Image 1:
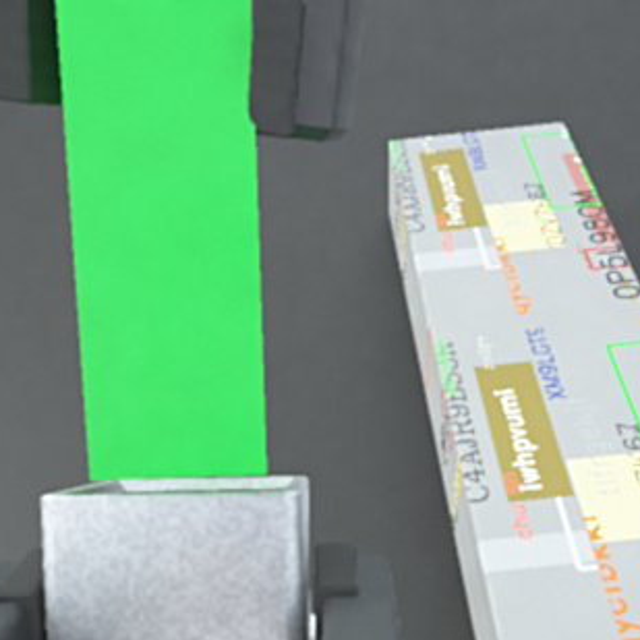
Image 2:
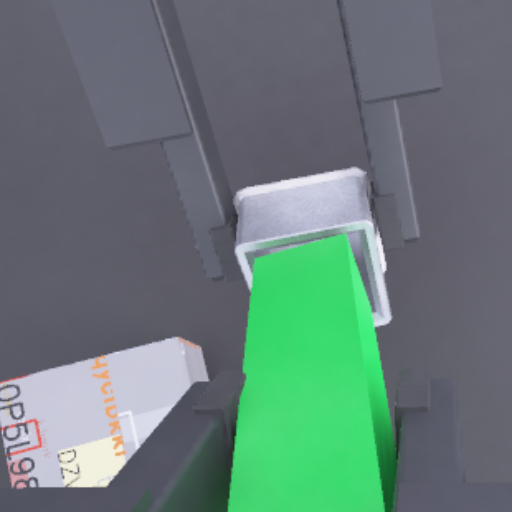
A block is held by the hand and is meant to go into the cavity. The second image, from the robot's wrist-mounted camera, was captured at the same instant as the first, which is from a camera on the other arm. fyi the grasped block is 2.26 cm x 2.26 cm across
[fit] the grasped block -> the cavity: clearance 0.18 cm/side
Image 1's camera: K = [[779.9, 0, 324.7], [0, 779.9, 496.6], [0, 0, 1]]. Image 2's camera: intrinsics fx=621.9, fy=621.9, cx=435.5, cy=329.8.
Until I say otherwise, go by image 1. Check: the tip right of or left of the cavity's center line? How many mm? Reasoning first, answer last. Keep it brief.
Tip at (187, 466), cavity at (190, 484)
Gap along the axis ≈ 2.9 mm
Pushed straight in, it lands at (187, 486)
Its miss has a component of 3.2 px left
Scale that way ≈ 6.92 px/mm
Offset = 3.2 / 6.92 = 0.5 mm
=> Left, 0.5 mm
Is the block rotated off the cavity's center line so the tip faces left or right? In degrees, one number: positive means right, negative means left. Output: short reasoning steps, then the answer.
Tip at (187, 466)
50 mm back along its center line: (168, 94)
If it were straight, that would be at (174, 105)
The difference has a component of 5.8 px left
At about 7.51 px/mm, that's 5.8 / 7.51 = 0.8 mm
Its rear end leans asin(0.8 / 50) = 1° that way, so its tip points right
=> 1
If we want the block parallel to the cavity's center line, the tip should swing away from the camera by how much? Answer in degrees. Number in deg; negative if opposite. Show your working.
Tip at (187, 466)
50 mm back along its center line: (168, 94)
If it were straight, that would be at (174, 105)
The difference has a component of 12.3 px towards the camera
At about 3.08 px/mm, that's 12.3 / 3.08 = 4.0 mm
Its rear end leans asin(4.0 / 50) = 5° that way, so its tip points away from the camera
=> -5
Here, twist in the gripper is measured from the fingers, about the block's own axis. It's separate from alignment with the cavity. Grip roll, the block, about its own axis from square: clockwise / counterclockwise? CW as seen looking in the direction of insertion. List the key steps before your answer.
Across its tip, its midline runs from (107, 469) to (265, 464)
Square in the fingers, that would run from (111, 467) to (264, 466)
So it's rolled about 11° counterclockwise
=> Counterclockwise
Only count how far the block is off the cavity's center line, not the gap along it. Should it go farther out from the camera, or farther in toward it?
Farther out from the camera, 3.6 mm.
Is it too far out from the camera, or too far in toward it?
Too far in toward the camera, 3.6 mm.
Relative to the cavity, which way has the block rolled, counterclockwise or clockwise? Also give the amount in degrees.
Counterclockwise, 5 degrees
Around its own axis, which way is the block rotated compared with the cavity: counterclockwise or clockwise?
Counterclockwise
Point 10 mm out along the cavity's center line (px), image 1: (188, 417)
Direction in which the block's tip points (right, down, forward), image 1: [0.02, 0.99, 0.17]
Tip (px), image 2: (315, 283)
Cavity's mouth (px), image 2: (318, 288)
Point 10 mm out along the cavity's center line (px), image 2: (320, 312)
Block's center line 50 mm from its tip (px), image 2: (322, 423)
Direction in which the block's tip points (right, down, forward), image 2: [-0.18, -0.58, 0.79]
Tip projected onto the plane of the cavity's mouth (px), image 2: (314, 277)
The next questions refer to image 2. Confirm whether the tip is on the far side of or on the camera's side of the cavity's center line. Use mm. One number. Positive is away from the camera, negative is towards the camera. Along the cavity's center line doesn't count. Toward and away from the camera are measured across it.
-3.6
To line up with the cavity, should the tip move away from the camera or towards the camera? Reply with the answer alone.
Away
